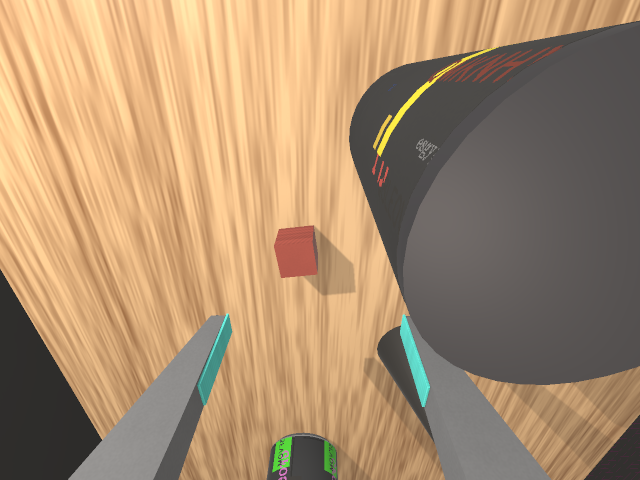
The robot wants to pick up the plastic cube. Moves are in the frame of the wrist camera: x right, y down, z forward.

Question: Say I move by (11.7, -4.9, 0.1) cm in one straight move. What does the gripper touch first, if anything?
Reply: The can
